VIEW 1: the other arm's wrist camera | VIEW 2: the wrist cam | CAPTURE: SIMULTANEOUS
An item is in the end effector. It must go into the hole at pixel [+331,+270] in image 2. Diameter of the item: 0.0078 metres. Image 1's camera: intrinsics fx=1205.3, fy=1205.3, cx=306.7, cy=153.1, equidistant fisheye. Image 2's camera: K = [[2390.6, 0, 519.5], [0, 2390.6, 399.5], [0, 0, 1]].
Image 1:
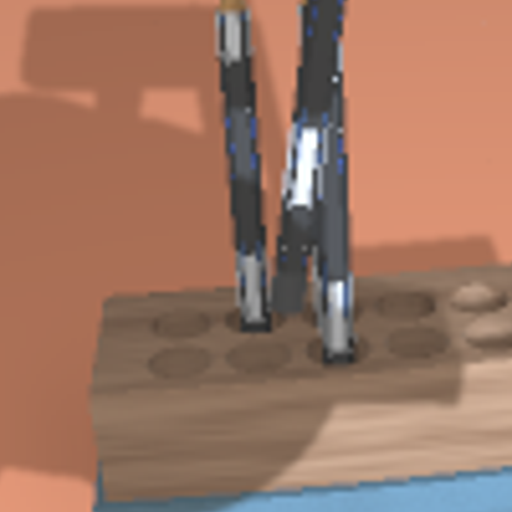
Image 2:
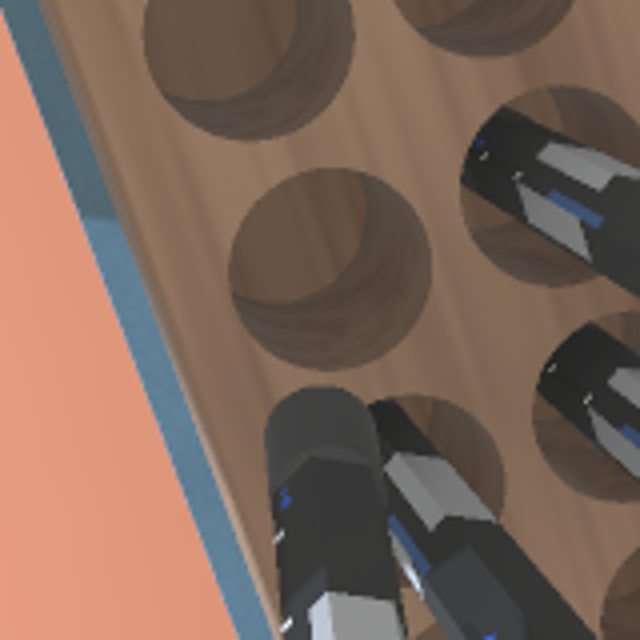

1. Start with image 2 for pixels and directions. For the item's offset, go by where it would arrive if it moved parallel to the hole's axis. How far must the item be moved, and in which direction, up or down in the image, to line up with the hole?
8.4 mm up
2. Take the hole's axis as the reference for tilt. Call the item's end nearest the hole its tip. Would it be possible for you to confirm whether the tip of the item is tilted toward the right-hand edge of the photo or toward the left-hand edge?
It is tilted toward the right-hand edge.
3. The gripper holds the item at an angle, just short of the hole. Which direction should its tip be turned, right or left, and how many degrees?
Left, 6.2 degrees
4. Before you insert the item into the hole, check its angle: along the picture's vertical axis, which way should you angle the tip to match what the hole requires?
Down
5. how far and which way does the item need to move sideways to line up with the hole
3.6 mm right
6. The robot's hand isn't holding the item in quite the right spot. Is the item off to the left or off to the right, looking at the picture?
It's off to the left.
